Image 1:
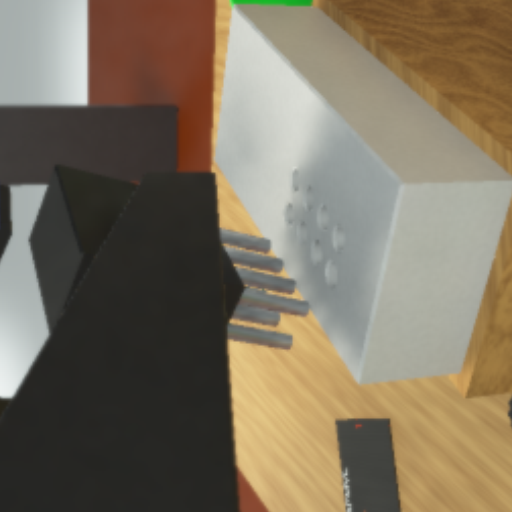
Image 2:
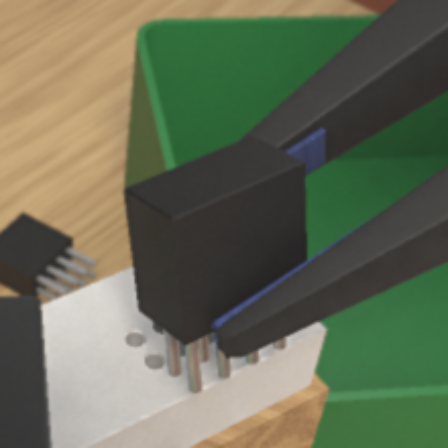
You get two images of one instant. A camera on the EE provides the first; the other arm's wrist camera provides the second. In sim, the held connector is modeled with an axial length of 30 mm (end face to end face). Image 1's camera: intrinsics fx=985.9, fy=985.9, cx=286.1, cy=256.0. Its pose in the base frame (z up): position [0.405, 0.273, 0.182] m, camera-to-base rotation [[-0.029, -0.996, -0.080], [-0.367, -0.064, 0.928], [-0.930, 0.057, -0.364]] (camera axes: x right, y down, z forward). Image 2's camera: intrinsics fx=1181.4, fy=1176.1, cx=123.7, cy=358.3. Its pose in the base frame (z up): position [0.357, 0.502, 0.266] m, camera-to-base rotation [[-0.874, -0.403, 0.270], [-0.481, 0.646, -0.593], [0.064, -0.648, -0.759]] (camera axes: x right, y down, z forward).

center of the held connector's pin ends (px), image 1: (278, 292)
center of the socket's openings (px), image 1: (312, 225)
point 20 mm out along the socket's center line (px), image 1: (157, 233)
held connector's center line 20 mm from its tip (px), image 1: (135, 263)
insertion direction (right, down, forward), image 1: [0.93, -0.06, 0.36]
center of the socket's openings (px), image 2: (186, 330)
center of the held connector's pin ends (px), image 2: (227, 359)
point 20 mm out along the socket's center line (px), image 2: (201, 234)
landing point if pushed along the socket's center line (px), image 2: (225, 372)
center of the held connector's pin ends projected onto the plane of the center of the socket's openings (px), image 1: (300, 290)
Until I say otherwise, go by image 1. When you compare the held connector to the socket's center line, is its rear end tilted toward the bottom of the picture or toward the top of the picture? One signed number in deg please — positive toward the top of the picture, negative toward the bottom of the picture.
+14
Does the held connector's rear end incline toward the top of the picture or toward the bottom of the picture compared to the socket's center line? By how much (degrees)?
14 degrees up
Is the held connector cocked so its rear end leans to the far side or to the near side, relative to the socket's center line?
near side
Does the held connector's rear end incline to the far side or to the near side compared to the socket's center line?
near side
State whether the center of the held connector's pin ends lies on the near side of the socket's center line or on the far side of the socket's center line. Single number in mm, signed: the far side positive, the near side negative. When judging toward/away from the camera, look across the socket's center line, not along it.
+5.3
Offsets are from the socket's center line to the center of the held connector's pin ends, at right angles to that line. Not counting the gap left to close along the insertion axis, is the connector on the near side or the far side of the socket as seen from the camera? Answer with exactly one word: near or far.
far
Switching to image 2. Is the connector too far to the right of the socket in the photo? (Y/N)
Y
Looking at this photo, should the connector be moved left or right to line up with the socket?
It should be moved left.
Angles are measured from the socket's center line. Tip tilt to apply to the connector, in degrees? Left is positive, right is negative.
+12°
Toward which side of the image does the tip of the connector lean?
Right
